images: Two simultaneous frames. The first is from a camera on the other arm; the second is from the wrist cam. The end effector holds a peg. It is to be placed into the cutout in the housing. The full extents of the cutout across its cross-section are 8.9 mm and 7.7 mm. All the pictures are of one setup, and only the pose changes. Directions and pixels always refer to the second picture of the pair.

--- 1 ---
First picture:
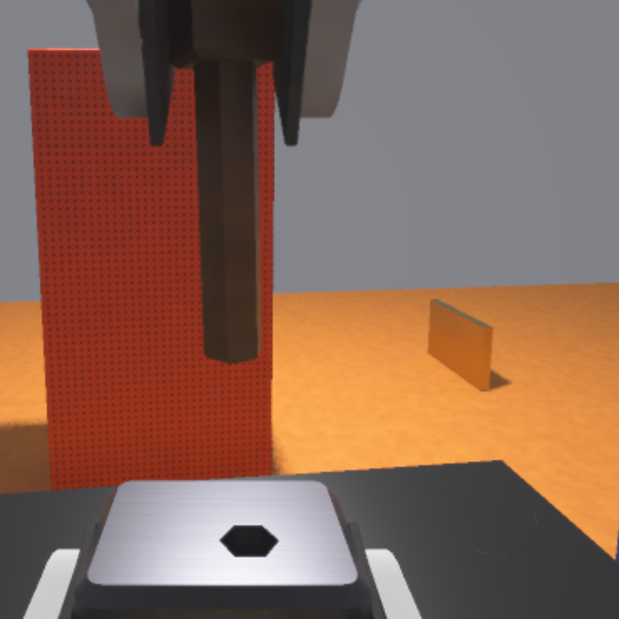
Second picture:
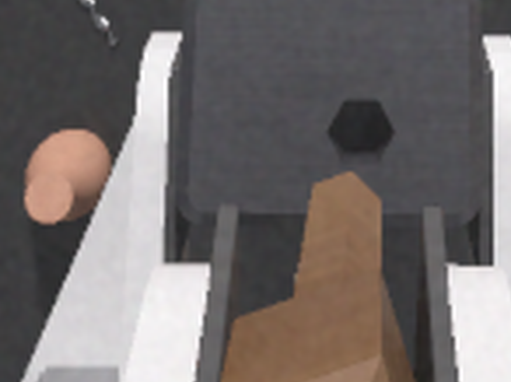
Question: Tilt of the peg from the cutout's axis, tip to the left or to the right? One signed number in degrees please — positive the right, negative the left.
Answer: 2

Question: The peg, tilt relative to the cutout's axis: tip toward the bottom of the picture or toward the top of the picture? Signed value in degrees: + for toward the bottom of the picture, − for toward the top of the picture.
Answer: -6

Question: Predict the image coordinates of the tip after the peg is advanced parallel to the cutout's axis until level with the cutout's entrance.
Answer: (341, 164)

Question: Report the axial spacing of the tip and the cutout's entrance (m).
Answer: 0.0289 m

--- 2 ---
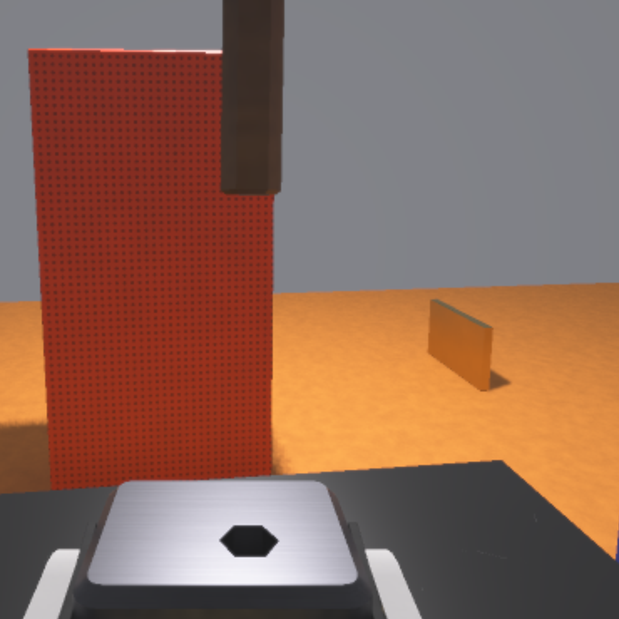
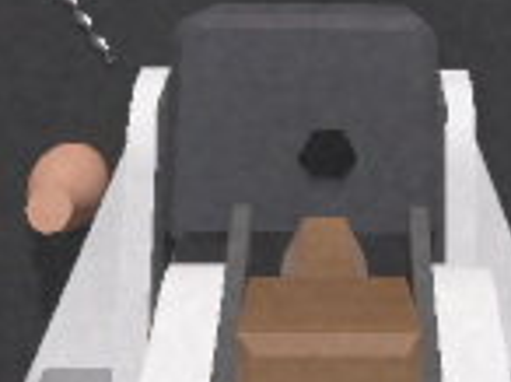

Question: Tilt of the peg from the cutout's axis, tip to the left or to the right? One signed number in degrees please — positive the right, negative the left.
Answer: -1

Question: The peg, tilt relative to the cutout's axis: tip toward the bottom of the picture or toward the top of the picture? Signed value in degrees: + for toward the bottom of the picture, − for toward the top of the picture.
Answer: 1

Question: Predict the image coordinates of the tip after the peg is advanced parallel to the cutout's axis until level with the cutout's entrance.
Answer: (327, 170)

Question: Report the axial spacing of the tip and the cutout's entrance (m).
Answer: 0.0506 m

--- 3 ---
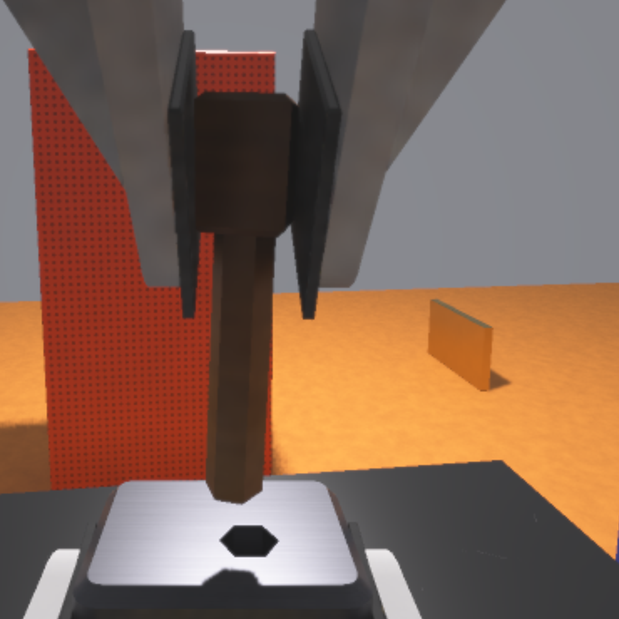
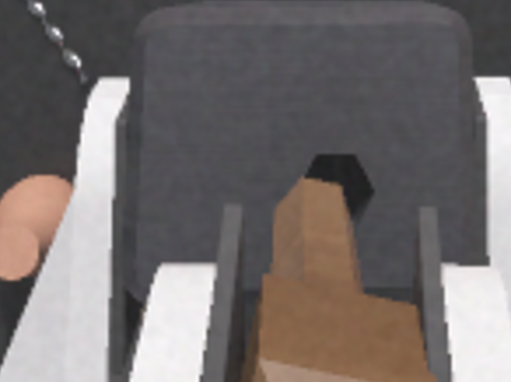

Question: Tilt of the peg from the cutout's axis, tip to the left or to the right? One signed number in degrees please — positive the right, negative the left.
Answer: -2

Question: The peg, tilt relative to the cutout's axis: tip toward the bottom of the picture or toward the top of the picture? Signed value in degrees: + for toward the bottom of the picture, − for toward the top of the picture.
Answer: -6

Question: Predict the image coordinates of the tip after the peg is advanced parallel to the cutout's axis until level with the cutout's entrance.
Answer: (314, 202)

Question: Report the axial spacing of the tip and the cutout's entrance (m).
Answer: 0.0082 m

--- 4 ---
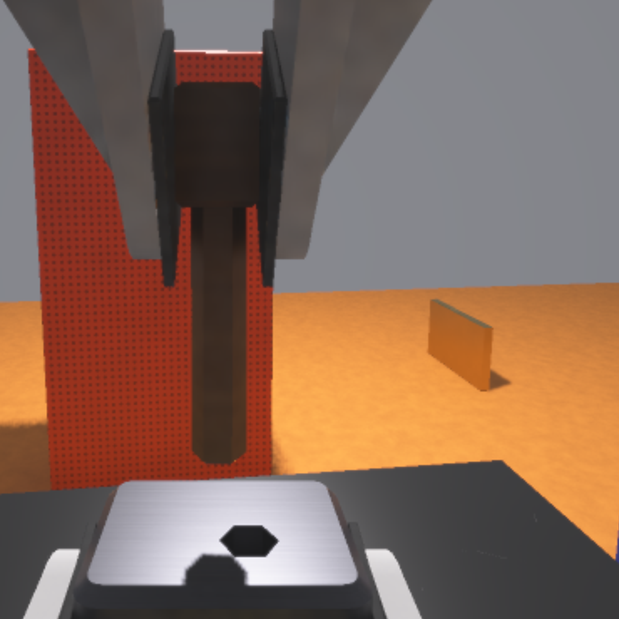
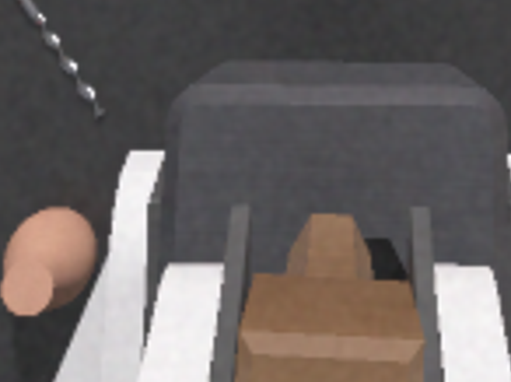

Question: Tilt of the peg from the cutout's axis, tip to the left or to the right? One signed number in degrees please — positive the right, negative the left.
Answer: 0

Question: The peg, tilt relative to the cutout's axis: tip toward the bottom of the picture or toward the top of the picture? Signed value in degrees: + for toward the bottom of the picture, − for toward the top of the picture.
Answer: 0

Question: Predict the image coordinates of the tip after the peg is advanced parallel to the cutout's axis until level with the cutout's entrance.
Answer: (330, 230)

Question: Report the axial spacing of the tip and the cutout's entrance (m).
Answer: 0.0108 m

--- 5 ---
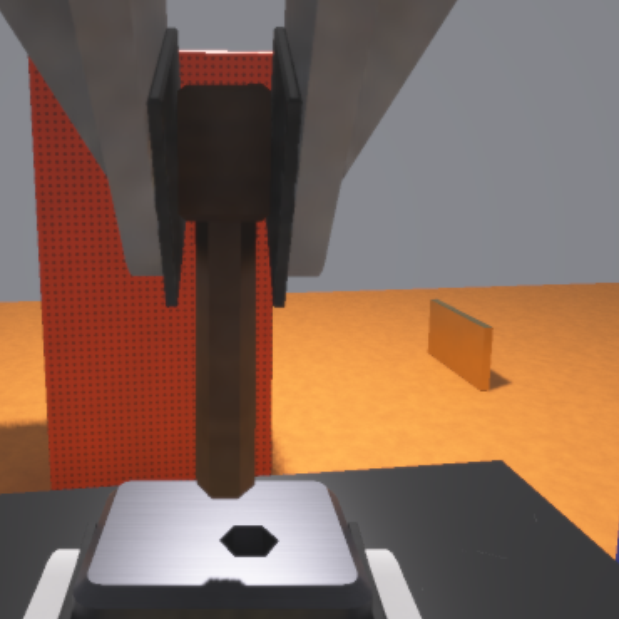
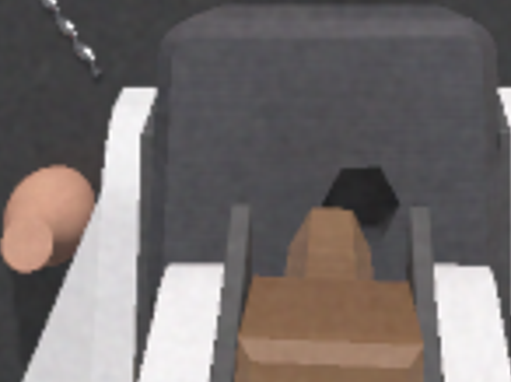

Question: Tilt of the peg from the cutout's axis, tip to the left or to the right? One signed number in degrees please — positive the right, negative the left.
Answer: 0

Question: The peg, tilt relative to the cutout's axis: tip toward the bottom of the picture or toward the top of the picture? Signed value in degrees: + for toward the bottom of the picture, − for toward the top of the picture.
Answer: 0

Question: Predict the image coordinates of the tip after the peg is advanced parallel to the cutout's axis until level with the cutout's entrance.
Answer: (330, 226)

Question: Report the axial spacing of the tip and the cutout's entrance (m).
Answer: 0.0091 m
